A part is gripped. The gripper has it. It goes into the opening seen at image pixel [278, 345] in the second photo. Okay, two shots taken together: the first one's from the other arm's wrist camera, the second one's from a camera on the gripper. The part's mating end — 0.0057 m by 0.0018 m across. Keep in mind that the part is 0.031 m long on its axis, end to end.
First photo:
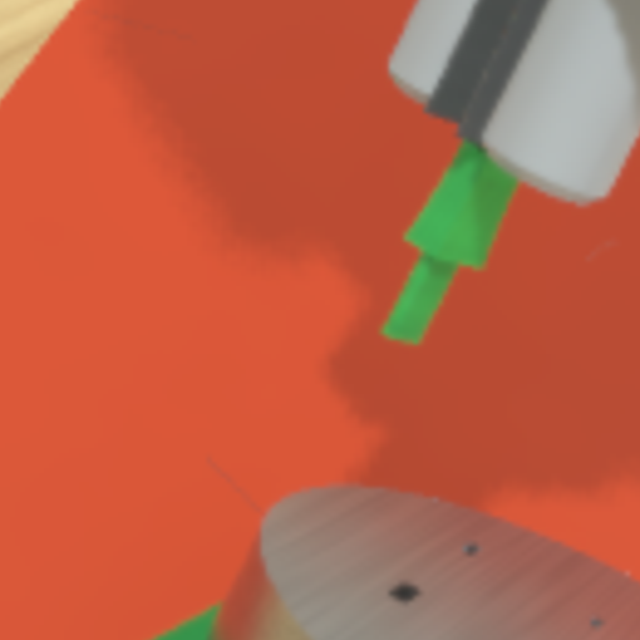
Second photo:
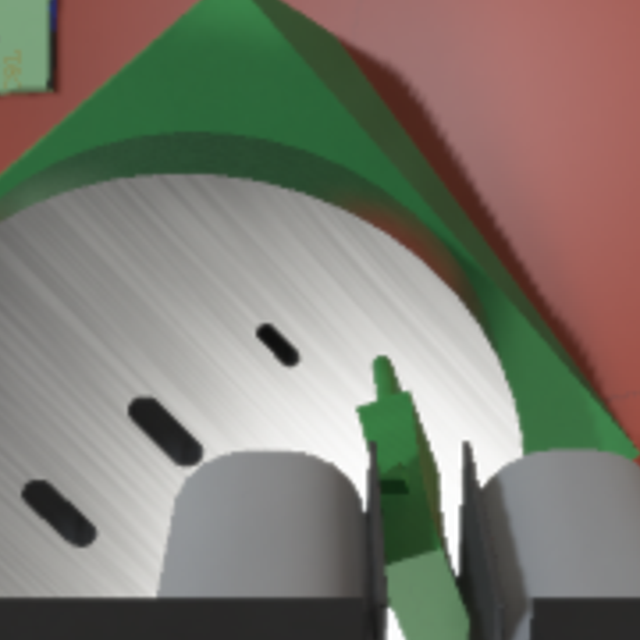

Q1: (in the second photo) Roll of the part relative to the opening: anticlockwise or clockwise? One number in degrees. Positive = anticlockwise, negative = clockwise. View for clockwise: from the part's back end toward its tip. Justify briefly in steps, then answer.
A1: Across its tip, its midline runs from (378, 384) to (398, 377)
Matched to the opening, that would run from (380, 386) to (396, 374)
So it's rolled about 21° clockwise
Final answer: -21

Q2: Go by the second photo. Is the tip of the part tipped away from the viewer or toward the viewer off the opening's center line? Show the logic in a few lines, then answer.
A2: If it were straight, the part would be seen about 27° from end-on
It's seen about 30° from end-on
Its back end leans 30 - 27 = 3° away from the viewer, so its tip points toward the viewer
Final answer: Toward

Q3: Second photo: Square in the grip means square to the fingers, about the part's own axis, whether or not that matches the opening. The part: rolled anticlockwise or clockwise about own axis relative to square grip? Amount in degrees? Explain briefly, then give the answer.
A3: Across its tip, its midline runs from (378, 384) to (398, 377)
Square in the fingers, that would run from (378, 381) to (398, 380)
So it's rolled about 19° anticlockwise
Final answer: 19° anticlockwise

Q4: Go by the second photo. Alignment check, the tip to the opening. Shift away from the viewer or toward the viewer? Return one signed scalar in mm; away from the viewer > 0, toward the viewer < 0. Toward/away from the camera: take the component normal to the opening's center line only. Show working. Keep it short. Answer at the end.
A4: The second photo: tip at (388, 380), opening at (278, 345)
The first photo: tip at (400, 337), opening at (405, 592)
Let g be the gap along the axis, d the offset away from the second photo's camera, and s the offset to the right in the second photo
s ≈ 10.5 mm
In the second photo it looks 2.5 mm out along the axis: 0.43 g + 0.9 d - 0.08 s = 2.5
In the first photo it looks 23.4 mm out along the axis: 0.93 g + 0.23 d + 0.27 s = 23.4
Solving: g = 24.0 mm, d = -7.8 mm
Final answer: 7.8

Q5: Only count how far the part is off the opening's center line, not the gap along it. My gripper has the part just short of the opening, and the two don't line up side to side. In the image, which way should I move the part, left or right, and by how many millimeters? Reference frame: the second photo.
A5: Left, 10.5 mm

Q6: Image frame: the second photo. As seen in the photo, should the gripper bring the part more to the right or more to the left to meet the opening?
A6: It should bring it more to the left.
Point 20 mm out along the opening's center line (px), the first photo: (489, 431)
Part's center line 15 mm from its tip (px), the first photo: (466, 208)
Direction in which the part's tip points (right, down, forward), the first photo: [-0.39, 0.86, 0.34]
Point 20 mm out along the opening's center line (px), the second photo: (272, 437)
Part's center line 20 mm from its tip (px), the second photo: (411, 514)
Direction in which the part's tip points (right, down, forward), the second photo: [-0.04, -0.43, 0.90]
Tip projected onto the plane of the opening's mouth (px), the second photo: (377, 278)
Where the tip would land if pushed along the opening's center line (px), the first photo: (305, 529)

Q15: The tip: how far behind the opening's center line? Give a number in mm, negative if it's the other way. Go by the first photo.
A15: 3.6

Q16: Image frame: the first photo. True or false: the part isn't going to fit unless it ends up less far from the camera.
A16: True
